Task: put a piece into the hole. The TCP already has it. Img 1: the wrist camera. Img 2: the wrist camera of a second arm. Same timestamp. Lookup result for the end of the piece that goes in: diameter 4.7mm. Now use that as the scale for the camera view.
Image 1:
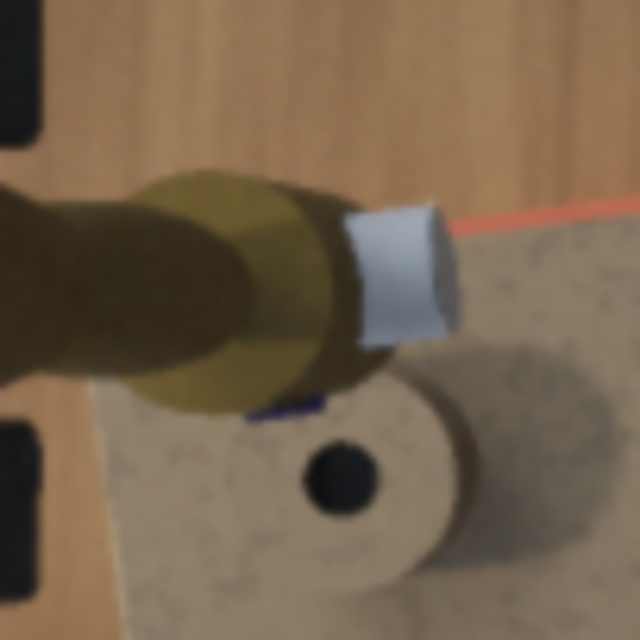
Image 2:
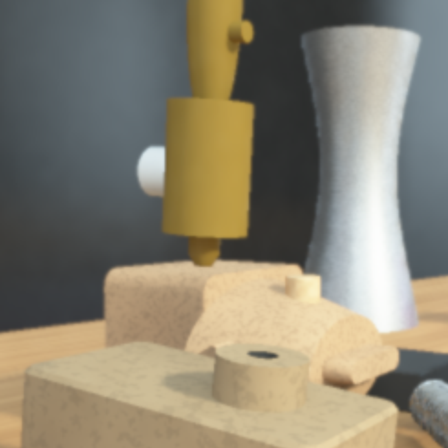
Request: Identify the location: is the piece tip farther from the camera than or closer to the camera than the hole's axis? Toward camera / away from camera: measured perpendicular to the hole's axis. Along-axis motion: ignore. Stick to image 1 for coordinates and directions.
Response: Closer
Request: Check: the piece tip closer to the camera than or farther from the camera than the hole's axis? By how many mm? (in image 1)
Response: 5.0 mm closer
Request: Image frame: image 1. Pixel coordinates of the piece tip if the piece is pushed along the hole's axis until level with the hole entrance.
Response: (388, 295)
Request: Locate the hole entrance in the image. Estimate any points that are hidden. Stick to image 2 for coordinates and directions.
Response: (263, 354)
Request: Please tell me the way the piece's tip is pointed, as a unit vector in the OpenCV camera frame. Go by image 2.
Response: [-0.06, 0.99, 0.13]
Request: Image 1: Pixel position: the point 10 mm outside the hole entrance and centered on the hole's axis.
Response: (295, 491)
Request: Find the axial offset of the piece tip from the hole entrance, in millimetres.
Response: 14.7
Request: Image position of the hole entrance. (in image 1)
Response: (341, 479)
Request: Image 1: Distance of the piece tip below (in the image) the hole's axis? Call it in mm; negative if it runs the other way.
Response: -11.9
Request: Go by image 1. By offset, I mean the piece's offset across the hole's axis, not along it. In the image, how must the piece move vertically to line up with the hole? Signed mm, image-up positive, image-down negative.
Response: -11.9 mm
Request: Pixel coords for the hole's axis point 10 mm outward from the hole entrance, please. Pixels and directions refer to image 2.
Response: (269, 294)
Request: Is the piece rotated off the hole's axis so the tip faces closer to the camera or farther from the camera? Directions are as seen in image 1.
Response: Farther
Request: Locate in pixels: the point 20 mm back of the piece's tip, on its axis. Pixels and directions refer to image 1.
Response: (230, 293)
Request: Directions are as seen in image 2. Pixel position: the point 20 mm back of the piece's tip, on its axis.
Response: (209, 131)
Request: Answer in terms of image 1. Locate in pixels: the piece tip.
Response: (323, 296)
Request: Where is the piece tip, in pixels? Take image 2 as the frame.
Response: (203, 265)
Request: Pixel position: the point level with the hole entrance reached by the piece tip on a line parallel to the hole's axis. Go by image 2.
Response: (195, 360)
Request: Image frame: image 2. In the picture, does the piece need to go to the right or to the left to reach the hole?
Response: It needs to go to the right.
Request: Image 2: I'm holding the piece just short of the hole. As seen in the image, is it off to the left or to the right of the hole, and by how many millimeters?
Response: To the left, 10.5 mm
